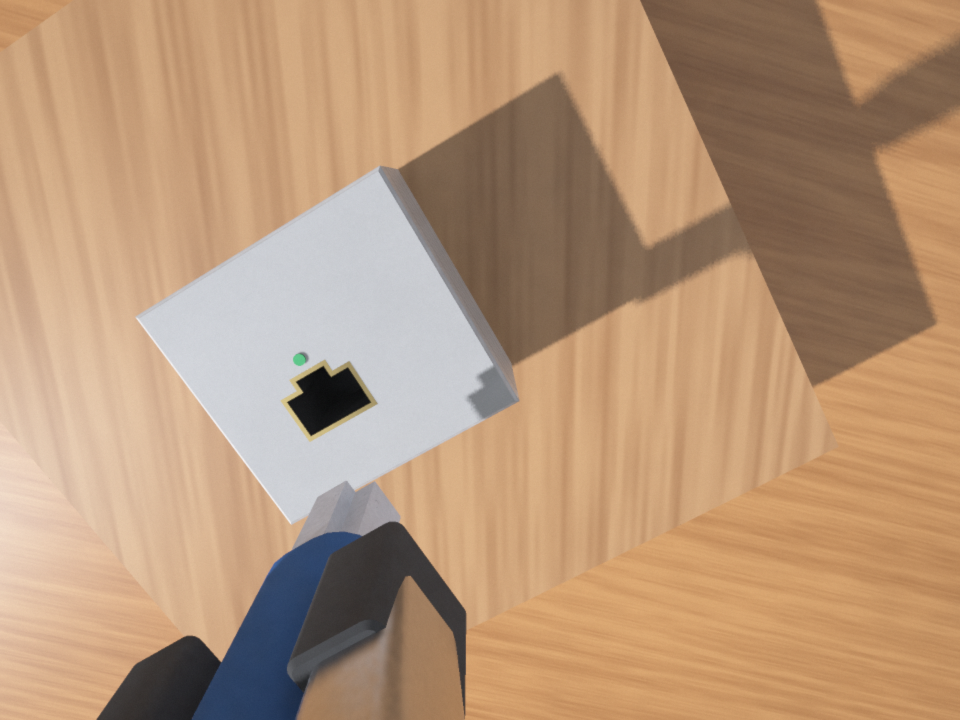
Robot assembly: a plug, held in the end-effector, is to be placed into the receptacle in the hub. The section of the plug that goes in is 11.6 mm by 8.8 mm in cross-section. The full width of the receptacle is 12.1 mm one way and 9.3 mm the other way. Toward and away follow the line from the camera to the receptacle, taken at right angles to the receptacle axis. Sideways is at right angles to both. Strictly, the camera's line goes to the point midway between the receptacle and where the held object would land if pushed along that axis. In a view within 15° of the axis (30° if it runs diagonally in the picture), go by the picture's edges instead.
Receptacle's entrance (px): (329, 402)
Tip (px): (354, 517)
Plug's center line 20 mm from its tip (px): (321, 609)
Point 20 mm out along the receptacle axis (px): (295, 453)
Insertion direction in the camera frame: [-0.01, -0.28, 0.96]
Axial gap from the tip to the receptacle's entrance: 17.4 mm
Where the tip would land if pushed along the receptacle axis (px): (373, 463)
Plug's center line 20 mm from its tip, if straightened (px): (321, 609)
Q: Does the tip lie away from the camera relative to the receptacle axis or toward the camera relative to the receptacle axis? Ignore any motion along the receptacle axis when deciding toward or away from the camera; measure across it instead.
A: Away
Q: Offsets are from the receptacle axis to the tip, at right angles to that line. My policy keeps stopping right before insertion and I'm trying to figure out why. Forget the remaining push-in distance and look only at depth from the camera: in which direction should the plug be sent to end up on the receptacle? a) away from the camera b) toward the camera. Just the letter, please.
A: b
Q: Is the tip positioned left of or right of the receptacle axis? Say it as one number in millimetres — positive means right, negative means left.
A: +11.1
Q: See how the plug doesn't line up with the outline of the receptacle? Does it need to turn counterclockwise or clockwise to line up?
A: clockwise
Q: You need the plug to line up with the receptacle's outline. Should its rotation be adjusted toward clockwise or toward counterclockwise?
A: It should be adjusted toward clockwise.
